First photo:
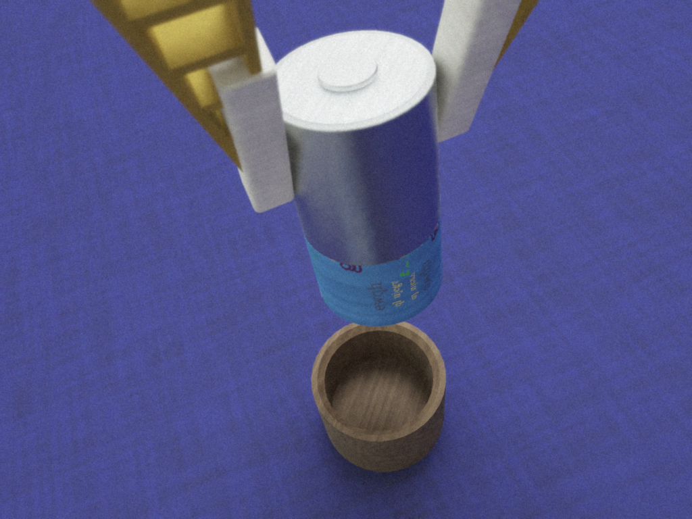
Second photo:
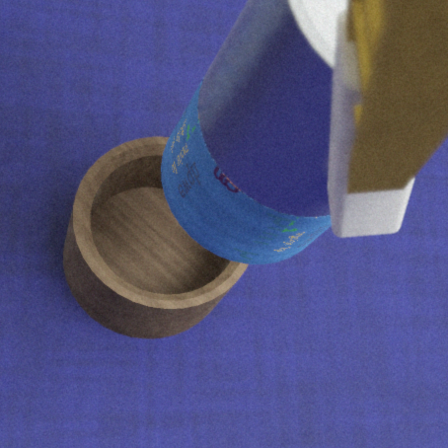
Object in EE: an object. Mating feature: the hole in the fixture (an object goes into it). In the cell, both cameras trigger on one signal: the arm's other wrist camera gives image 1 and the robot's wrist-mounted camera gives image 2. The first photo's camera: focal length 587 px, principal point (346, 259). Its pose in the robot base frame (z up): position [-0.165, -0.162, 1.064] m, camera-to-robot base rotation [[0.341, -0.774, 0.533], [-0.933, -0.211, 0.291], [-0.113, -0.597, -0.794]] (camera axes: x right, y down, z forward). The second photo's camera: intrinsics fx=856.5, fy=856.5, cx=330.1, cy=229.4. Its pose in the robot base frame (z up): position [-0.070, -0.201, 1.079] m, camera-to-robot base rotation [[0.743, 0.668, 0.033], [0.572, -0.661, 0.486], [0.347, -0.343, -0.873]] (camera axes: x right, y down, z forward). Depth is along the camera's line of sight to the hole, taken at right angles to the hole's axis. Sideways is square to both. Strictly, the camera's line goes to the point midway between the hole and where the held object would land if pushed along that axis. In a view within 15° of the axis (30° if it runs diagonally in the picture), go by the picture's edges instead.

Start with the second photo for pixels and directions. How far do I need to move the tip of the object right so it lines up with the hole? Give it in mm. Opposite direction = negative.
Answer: -9.9
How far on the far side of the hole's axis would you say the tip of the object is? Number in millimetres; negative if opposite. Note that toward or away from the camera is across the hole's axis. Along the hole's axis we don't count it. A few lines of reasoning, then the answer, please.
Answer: The second photo: leading end at (247, 181), hole at (168, 219)
The first photo: leading end at (380, 275), hole at (377, 375)
Let g be the gap along the axis, d the offset away from the second photo's camera, and s the offset to the right in the second photo
s ≈ 9.9 mm
In the second photo it looks 13.0 mm out along the axis: 0.4 g + 0.92 d - 0.06 s = 13.0
In the first photo it looks 4.7 mm across the axis (right is positive): -0.97 d + 0.23 s = 4.7
Solving: g = 39.7 mm, d = -2.5 mm
So: -2.5
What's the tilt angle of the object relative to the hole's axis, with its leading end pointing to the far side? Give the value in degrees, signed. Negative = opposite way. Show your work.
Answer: If it were straight, the object would be seen about 28° from end-on
It's seen about 31° from end-on
Its back end leans 31 - 28 = 3° to the far side, so its leading end points to the near side
So: -3
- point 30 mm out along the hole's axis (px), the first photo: (370, 326)
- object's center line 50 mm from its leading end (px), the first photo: (355, 122)
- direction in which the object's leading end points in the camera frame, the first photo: [0.14, 0.64, 0.75]
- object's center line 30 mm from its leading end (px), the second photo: (309, 107)
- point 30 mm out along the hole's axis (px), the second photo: (195, 166)
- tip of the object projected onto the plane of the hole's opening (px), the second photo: (201, 250)
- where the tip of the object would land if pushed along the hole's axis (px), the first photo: (388, 347)
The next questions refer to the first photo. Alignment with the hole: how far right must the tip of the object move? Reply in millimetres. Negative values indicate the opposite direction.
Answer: -4.5
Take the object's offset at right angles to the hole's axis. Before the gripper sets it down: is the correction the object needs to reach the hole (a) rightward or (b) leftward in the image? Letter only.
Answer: b
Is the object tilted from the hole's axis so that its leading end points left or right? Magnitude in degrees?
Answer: right, 1°
